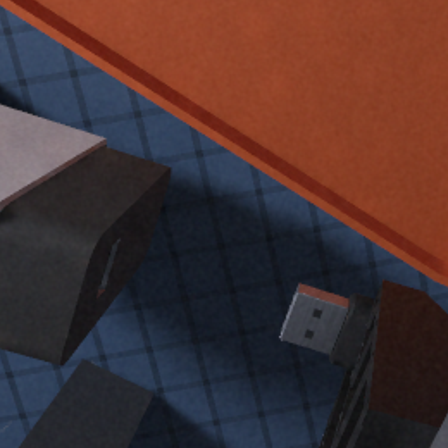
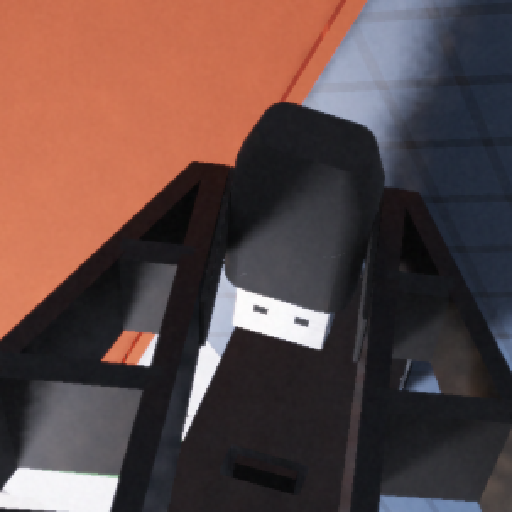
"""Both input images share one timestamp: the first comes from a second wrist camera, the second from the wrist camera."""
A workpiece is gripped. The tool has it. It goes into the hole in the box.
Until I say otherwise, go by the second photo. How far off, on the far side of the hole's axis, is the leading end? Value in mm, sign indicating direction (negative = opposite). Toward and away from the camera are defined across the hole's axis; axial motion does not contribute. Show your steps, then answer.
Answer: The second photo: leading end at [282, 323], hole at [264, 469]
The first photo: leading end at [289, 310], hole at [107, 269]
Let g be the gap along the axis, d the offset away from the second photo's camera, and s the offset to the right in the second photo
s ≈ -0.6 mm
In the second photo it looks 18.6 mm out along the axis: 0.41 g + 0.91 d = 18.6
In the first photo it looks 38.7 mm out along the axis: 0.98 g + 0.15 d + 0.13 s = 38.7
Solving: g = 39.1 mm, d = 2.8 mm
Answer: 2.8
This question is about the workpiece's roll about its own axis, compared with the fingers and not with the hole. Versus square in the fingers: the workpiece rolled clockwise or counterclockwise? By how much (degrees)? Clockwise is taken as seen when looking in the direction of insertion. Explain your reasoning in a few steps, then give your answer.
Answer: Across its leading end, its midline runs from [237, 310] to [327, 336]
Square in the fingers, that would run from [235, 317] to [329, 329]
So it's rolled about 11° clockwise
Answer: clockwise, 11°
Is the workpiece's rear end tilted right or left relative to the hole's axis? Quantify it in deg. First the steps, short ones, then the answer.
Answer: Leading end at [282, 323]
30 mm back along its center line: [307, 189]
If it were straight, that would be at [303, 188]
The difference has a component of 4.6 px right
At about 9.12 px/mm, that's 4.6 / 9.12 = 0.5 mm
Its rear end leans asin(0.5 / 30) = 1° that way, so its leading end points left
Answer: right, 1°
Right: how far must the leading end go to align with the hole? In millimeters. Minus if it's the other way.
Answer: 0.6
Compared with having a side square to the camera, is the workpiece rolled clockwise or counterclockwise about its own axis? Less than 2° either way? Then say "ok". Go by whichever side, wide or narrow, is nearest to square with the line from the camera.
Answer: clockwise
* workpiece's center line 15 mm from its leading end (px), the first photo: [353, 331]
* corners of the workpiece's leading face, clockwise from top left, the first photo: [299, 282], [297, 292], [279, 339], [281, 328]
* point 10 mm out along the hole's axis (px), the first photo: [154, 282]
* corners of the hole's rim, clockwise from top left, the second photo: [230, 443], [310, 466], [298, 496], [218, 473]
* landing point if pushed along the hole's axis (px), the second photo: [263, 452]
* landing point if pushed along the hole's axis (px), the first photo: [114, 258]
